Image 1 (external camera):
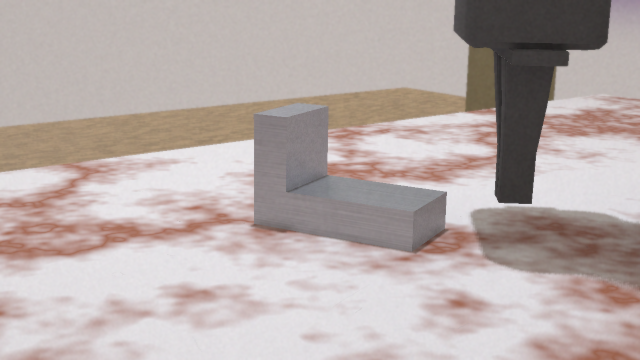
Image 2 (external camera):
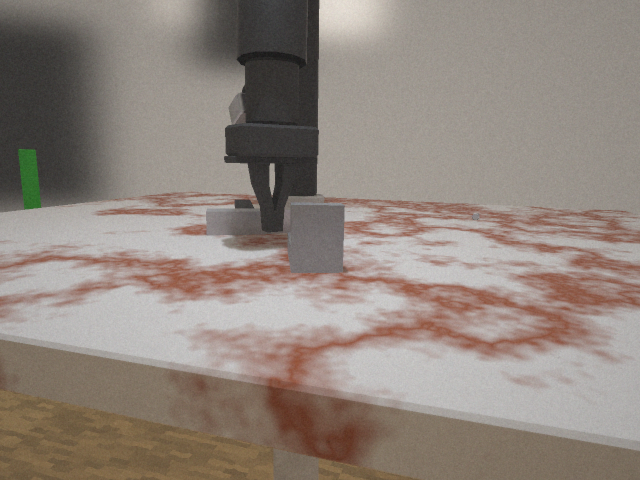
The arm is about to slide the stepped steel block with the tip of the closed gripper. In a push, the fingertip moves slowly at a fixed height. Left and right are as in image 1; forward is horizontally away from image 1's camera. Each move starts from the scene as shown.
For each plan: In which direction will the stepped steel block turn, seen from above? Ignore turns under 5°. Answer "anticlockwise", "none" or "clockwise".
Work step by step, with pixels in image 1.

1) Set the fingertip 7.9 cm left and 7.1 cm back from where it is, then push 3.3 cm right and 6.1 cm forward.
Center of mass: (332, 189)
Path: (343, 243) to (414, 202)
Looking along the push, its line passes 4.0 cm right of the center of mass.
Pushing on the right turns it counterclockwise.
Answer: anticlockwise

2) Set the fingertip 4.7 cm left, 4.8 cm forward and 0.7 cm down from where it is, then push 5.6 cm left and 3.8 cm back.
Center of mass: (332, 189)
Path: (399, 185) to (287, 203)
Looking along the push, its line passes 1.5 cm right of the center of mass.
Pushing on the right turns it counterclockwise.
Answer: anticlockwise
